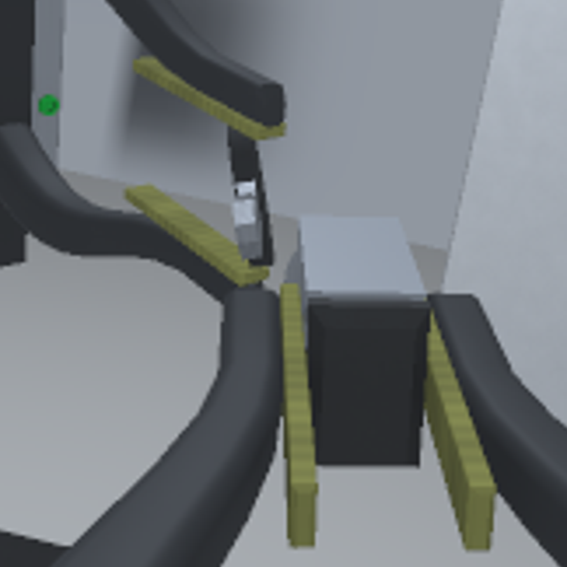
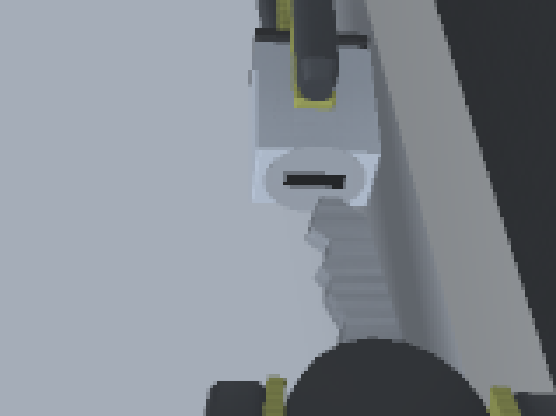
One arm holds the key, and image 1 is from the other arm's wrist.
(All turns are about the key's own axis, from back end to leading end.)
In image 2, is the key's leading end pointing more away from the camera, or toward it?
away

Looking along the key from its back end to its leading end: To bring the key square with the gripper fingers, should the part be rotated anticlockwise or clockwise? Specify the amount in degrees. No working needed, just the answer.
anticlockwise, 16°

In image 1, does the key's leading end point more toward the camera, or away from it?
toward
